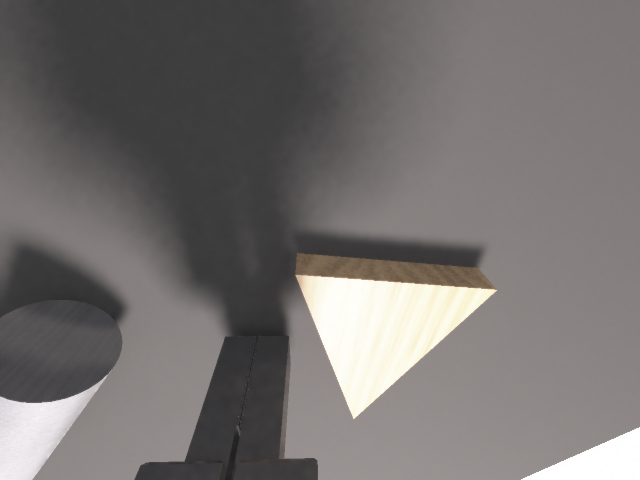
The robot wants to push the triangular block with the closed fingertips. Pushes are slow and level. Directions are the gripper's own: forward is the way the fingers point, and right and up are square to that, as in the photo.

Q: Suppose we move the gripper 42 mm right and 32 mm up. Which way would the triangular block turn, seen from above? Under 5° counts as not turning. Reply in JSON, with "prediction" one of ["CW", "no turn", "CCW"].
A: {"prediction": "CW"}

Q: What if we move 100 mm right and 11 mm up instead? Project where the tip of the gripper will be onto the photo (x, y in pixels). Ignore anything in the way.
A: (491, 329)

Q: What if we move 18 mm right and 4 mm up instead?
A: (301, 342)

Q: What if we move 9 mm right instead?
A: (281, 348)
